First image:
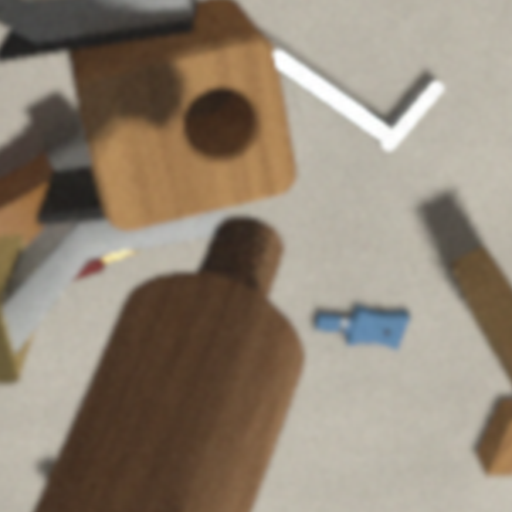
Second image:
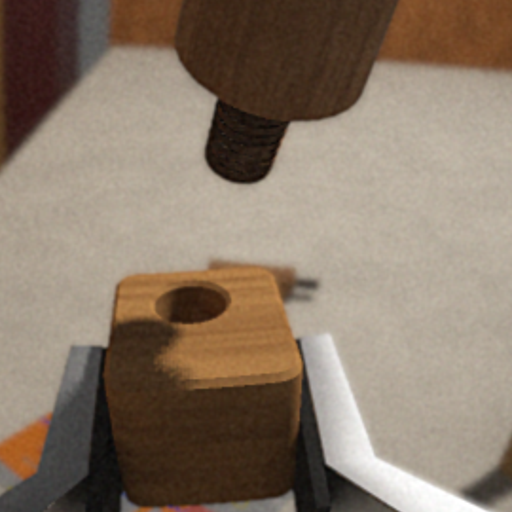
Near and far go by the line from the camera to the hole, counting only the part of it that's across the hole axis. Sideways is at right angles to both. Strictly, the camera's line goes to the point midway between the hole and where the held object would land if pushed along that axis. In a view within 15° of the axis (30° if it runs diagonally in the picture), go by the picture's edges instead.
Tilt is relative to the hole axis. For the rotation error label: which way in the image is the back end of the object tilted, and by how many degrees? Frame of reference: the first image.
Left, 30°
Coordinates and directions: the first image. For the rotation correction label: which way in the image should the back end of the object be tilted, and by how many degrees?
Right, 30°
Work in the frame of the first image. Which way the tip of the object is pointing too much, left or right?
It points too much to the right.
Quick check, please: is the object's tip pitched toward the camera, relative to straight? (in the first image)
Yes
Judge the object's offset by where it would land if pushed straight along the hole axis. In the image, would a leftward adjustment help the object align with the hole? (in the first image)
No
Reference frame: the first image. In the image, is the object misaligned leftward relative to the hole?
Yes
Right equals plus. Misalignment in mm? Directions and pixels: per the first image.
-3 mm
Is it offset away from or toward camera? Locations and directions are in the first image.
Away
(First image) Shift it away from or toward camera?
Toward
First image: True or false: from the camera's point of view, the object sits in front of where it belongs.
False
